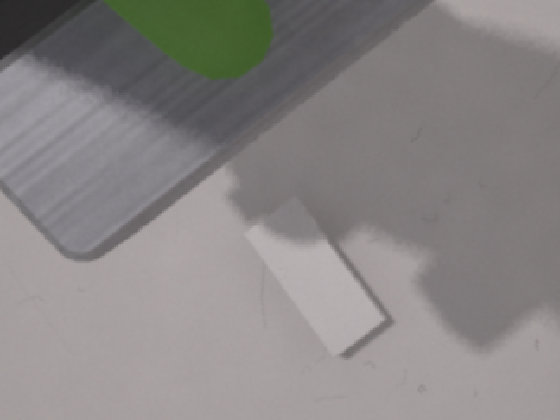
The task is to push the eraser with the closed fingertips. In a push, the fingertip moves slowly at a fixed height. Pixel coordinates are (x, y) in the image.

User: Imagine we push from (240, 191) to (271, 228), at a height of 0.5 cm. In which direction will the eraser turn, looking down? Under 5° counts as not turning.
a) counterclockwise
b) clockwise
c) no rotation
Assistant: c
